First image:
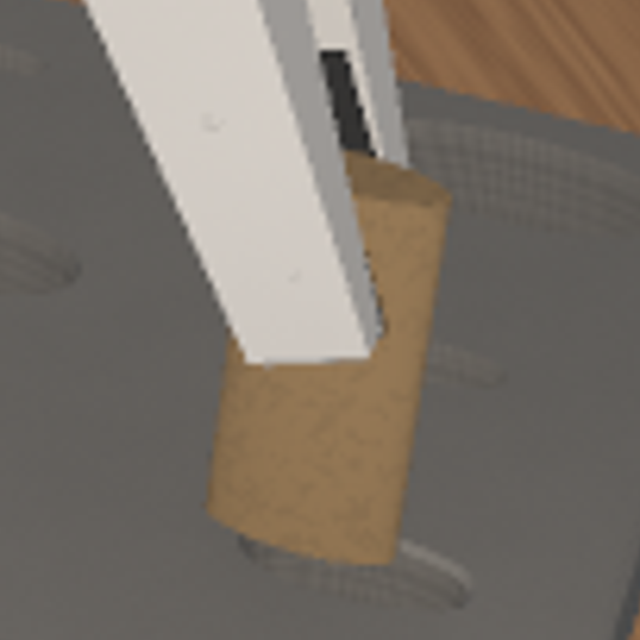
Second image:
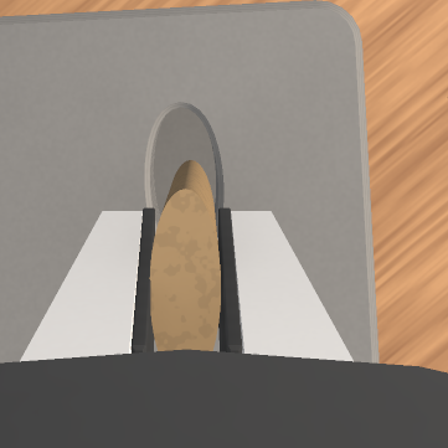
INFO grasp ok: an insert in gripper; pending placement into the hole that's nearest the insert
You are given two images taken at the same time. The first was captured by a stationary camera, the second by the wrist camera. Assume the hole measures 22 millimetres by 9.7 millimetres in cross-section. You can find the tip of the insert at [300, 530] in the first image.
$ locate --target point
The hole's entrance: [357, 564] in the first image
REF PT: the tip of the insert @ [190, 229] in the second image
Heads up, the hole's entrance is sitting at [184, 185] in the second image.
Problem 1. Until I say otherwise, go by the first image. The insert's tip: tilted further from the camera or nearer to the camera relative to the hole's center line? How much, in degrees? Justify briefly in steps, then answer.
If it were straight, the insert would be seen about 53° from end-on
It's seen about 53° from end-on
Its tail end leans 53 - 53 = 0°
Answer: 0°

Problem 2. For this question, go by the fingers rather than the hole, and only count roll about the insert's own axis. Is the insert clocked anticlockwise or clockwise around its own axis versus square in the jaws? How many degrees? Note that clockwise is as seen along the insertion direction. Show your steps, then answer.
Across its tip, its midline runs from [208, 504] to [392, 557]
Square in the fingers, that would run from [208, 504] to [392, 557]
So it's rolled about 0°
Answer: 0°

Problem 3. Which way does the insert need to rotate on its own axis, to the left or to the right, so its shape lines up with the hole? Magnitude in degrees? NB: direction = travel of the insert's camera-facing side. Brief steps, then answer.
Across its tip, its midline runs from [208, 504] to [392, 557]
Matched to the hole, that would run from [206, 507] to [393, 554]
So it's rolled about 3° to the left
Answer: right, 3°

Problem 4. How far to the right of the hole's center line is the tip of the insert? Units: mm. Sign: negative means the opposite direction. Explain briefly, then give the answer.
Tip at [300, 530], hole at [357, 564]
Gap along the axis ≈ 2.8 mm
Pushed straight in, it lands at [296, 553]
Its miss has a component of 61.5 px to the left
Scale that way ≈ 10.41 px/mm
Offset = 61.5 / 10.41 = 5.9 mm
Answer: -5.9

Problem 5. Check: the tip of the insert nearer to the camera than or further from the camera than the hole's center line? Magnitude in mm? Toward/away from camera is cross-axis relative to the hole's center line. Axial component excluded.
further, 0.2 mm
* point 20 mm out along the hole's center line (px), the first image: [382, 397]
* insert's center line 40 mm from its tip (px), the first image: [350, 187]
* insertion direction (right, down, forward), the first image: [-0.09, 0.88, 0.47]
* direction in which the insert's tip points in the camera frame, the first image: [-0.09, 0.88, 0.46]
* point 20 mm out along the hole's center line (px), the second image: [182, 200]
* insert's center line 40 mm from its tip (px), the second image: [185, 284]
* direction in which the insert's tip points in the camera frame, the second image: [0.02, 0.01, 1.00]
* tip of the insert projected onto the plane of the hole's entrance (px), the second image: [190, 226]
